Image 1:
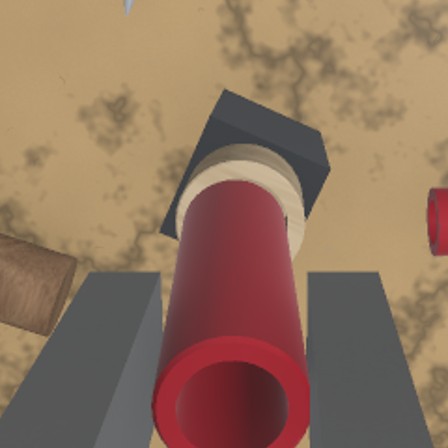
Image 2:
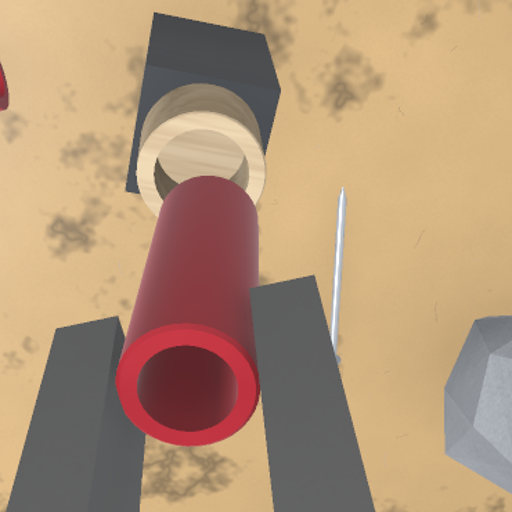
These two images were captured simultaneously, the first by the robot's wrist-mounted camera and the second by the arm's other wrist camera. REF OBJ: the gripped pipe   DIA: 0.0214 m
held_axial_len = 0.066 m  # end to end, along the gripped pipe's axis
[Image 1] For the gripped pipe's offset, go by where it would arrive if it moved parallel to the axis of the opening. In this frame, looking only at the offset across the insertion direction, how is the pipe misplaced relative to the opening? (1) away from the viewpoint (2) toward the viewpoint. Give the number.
2

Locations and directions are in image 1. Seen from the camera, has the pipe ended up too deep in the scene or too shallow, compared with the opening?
Too shallow

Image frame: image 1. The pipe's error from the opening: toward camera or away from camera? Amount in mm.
Toward camera, 4 mm.

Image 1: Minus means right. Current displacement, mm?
1 mm

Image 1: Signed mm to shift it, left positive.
-1 mm

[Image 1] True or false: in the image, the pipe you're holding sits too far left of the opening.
True

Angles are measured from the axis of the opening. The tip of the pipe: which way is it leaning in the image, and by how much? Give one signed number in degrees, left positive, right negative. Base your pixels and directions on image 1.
4°

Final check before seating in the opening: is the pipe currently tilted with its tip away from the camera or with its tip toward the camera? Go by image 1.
It is tilted with its tip 4° toward the camera.
